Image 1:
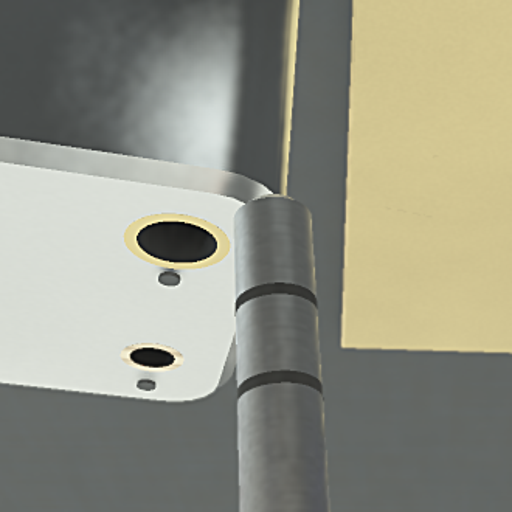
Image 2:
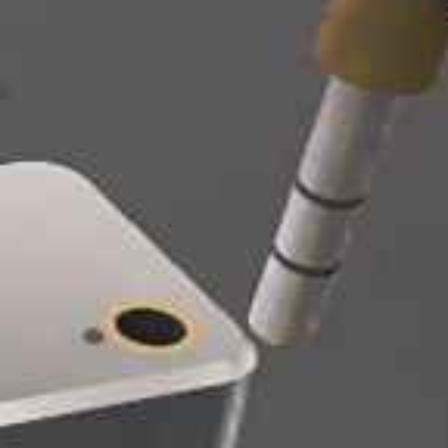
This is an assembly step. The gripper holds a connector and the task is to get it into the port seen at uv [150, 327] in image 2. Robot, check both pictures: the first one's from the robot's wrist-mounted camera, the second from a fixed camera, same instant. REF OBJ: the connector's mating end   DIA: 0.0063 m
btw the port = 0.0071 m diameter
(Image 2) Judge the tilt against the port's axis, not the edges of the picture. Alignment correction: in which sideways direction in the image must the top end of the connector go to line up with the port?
Left
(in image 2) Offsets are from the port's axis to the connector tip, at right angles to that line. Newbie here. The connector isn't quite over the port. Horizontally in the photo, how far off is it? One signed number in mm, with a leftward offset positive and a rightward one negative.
-12.0 mm
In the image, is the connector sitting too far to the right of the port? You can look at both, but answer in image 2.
Yes
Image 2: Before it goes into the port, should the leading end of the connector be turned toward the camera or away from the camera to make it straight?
toward
